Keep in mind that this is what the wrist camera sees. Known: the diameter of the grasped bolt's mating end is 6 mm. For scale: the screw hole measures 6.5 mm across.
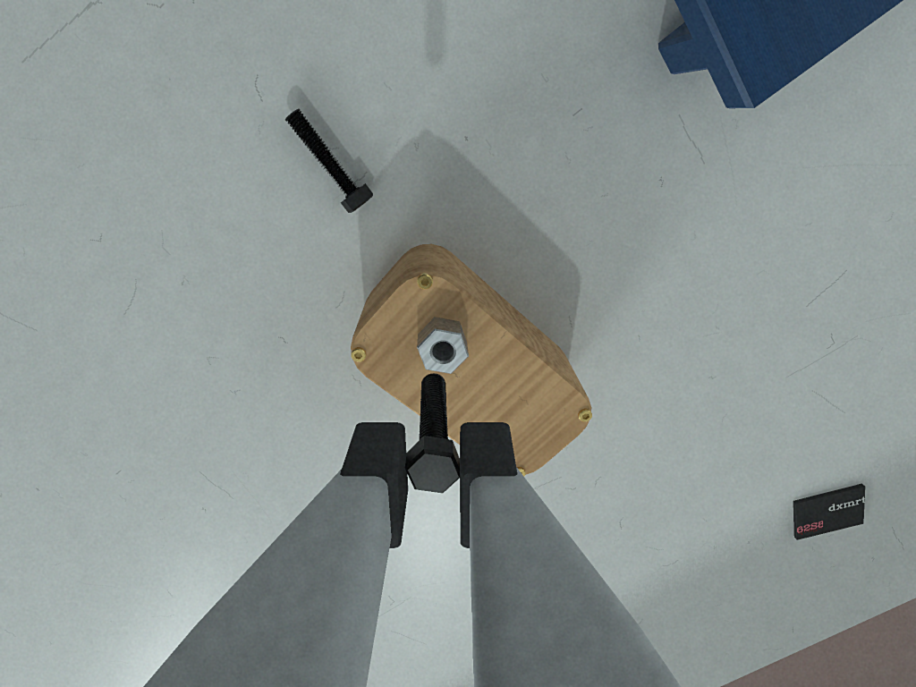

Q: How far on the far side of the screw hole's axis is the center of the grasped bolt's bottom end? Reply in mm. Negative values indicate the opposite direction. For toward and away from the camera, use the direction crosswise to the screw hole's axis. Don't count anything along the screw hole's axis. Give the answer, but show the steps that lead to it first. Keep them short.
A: Leading end at (433, 383), screw hole at (443, 352)
Gap along the axis ≈ 27.0 mm
Pushed straight in, it lands at (433, 338)
Its miss has a component of 14.2 px to the near side
Scale that way ≈ 3.1 px/mm
Offset = 14.2 / 3.1 = 4.6 mm
Final answer: -4.6
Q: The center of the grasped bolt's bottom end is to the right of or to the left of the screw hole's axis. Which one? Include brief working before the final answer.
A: Leading end at (433, 383), screw hole at (443, 352)
Gap along the axis ≈ 27.0 mm
Pushed straight in, it lands at (433, 338)
Its miss has a component of 9.0 px left
Scale that way ≈ 3.41 px/mm
Offset = 9.0 / 3.41 = 2.6 mm
Final answer: left
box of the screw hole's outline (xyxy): [432, 342, 453, 362]
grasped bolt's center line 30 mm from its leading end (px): (433, 460)
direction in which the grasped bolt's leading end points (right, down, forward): [-0.04, -0.41, 0.91]
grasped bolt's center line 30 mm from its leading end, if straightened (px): (433, 460)
